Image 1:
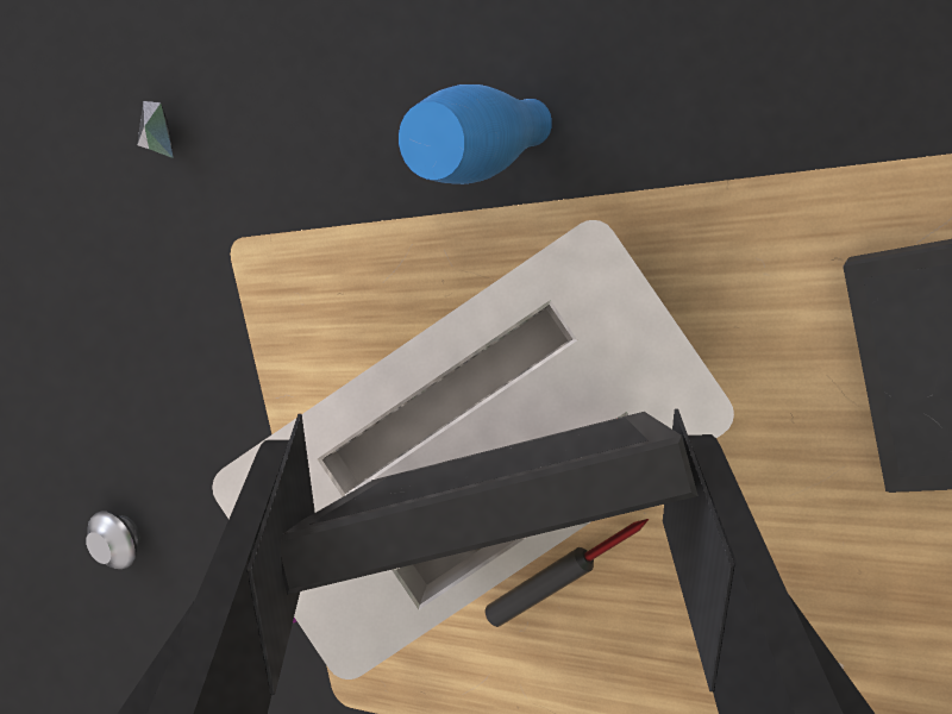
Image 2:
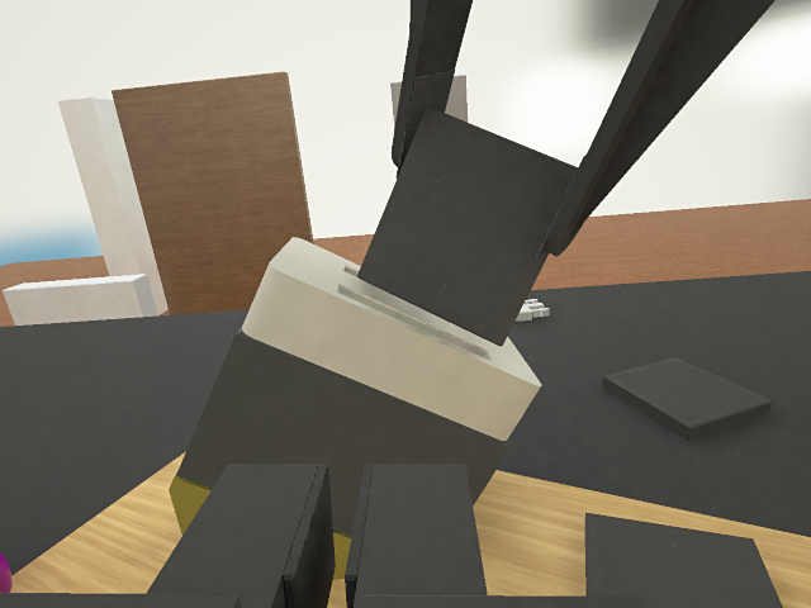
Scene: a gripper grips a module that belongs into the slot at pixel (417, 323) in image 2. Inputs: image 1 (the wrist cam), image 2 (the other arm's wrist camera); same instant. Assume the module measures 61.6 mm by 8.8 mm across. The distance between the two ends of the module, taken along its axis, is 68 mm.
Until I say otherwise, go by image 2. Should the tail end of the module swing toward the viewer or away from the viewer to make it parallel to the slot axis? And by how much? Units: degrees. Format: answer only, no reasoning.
2.0° toward
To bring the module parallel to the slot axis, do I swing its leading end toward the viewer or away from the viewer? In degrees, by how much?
2.0° away
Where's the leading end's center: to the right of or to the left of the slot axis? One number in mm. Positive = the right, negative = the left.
+1.5
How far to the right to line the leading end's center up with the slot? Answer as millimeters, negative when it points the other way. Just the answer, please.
-1.5
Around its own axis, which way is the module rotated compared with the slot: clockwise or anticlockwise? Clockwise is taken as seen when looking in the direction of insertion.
Clockwise
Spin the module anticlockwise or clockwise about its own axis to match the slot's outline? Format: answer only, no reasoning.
Anticlockwise
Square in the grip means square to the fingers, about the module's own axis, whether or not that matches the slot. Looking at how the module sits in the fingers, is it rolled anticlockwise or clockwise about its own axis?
Anticlockwise
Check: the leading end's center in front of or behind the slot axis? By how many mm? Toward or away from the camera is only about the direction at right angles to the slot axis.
10.9 mm behind
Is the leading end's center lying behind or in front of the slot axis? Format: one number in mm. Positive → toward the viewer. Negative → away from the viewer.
-10.9
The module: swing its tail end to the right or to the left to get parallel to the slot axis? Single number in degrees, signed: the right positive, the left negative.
+3.6
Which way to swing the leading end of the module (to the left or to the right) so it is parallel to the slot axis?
Left
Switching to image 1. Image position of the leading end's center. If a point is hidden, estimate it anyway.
(511, 465)
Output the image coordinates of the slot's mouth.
(522, 511)
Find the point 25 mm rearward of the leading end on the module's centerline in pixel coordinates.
(502, 479)
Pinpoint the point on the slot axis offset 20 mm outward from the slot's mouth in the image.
(523, 528)
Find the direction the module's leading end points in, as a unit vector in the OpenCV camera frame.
[0.11, 0.01, 0.99]
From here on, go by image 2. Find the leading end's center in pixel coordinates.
(429, 310)
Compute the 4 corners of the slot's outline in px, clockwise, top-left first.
(340, 284), (487, 350), (493, 361), (338, 292)
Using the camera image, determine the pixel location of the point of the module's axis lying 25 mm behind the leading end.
(455, 251)
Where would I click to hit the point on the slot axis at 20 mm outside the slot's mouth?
(442, 276)
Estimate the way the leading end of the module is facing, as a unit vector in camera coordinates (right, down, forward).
[-0.39, 0.89, 0.22]
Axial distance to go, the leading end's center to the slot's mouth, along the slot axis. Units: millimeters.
3.7 mm
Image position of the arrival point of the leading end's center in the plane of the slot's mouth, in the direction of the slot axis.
(424, 318)
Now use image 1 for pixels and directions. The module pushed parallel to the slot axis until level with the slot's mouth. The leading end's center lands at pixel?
(511, 463)
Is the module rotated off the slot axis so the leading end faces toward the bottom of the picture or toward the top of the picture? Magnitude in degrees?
0.6° down
